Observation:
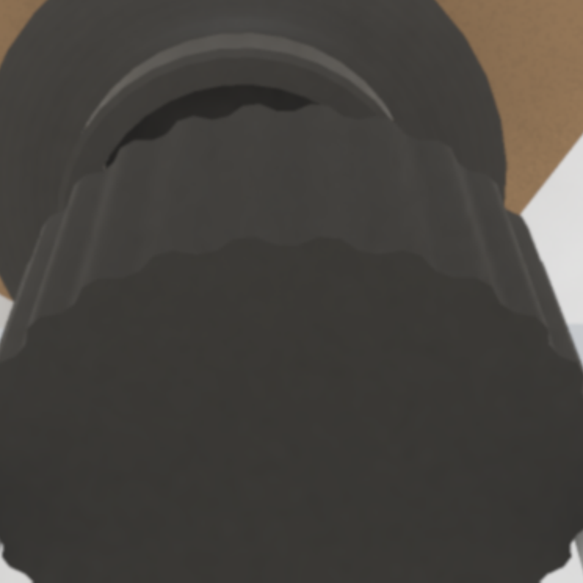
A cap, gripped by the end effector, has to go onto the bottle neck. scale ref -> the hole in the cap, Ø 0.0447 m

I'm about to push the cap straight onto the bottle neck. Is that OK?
Not yet. Tilt the cap's tail end 2° to the right and 13° nearer to the camera, pivoting on its leading end. Shift the cap 4.0 mm to the left and 0.6 mm nearer to the camera. Then push it straight on.
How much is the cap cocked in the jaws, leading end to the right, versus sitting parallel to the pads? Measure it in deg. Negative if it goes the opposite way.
0
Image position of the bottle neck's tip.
(242, 234)
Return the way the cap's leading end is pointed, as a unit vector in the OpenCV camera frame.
[0.00, -0.54, 0.84]
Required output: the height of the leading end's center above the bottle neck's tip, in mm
25.6 mm
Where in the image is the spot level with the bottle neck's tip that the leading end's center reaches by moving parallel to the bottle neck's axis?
(276, 238)
